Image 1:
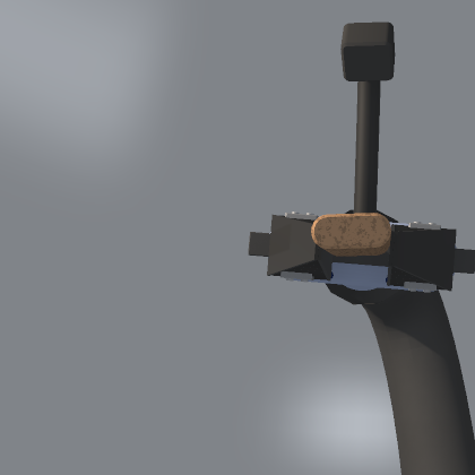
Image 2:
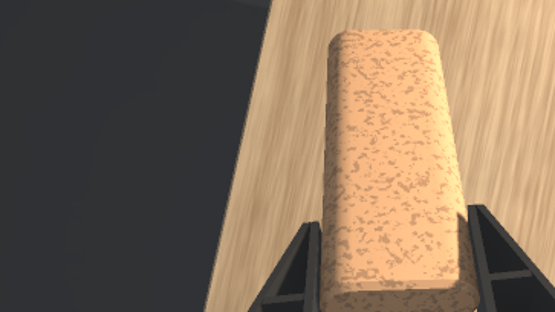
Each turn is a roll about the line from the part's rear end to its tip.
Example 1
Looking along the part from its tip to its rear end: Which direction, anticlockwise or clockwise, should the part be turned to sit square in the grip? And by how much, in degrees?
clockwise, 6°
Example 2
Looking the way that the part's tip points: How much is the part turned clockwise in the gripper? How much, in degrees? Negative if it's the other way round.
6
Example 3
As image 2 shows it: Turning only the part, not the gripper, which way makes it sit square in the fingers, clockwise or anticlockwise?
anticlockwise
